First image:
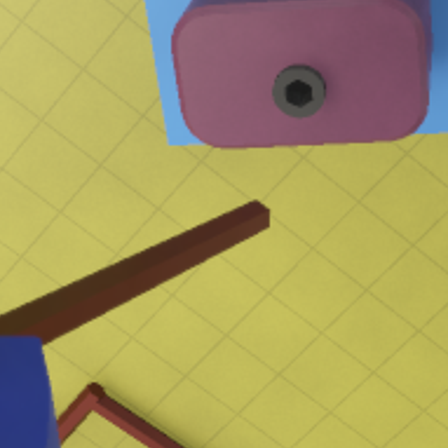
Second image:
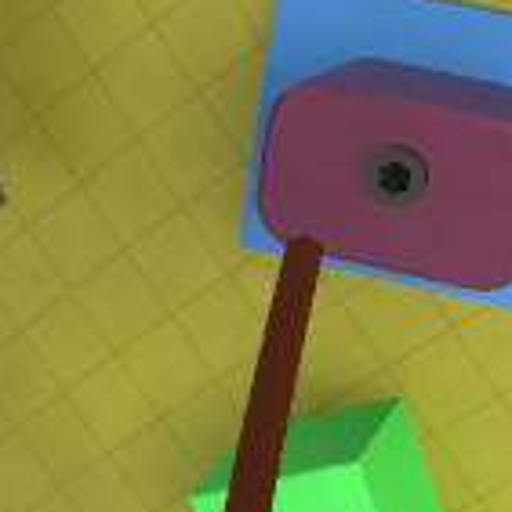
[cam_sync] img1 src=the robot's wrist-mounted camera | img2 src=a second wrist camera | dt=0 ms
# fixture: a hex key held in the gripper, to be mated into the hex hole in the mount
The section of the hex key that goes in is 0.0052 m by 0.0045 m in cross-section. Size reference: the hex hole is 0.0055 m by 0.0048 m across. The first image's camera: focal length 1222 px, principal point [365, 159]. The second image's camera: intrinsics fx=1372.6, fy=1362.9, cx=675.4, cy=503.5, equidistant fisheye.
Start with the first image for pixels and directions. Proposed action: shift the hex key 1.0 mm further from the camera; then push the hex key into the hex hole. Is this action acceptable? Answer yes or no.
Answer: No. That move goes the wrong way. Swing the hex key's back end 18.2° to the right and 11.0° further from the camera, pivoting on its tip. Roll it 3.7° anticlockwise, as seen from its back end. Move the hex key 1.0 mm nearer to the camera. Then guide it straight in.
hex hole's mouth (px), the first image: [298, 93]
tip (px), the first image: [256, 216]
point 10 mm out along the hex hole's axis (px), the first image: [291, 115]
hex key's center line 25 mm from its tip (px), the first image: [177, 255]
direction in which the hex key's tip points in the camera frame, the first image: [0.31, -0.15, 0.94]
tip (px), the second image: [304, 250]
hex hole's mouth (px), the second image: [394, 178]
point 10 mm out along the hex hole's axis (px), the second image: [376, 192]
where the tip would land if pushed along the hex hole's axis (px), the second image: [399, 174]
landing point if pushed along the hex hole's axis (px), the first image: [294, 97]
